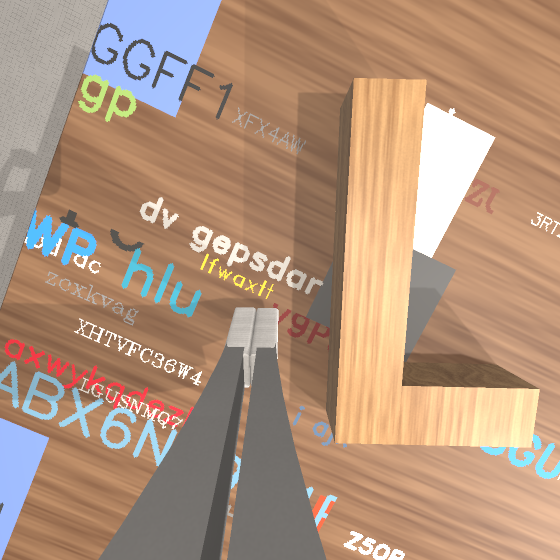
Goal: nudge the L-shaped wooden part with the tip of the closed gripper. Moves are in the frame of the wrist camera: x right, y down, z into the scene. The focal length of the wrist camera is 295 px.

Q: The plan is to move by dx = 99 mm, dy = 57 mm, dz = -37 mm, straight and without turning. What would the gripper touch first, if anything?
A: The L-shaped wooden part

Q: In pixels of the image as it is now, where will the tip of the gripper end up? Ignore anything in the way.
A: (536, 503)

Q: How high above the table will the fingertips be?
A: 51 mm
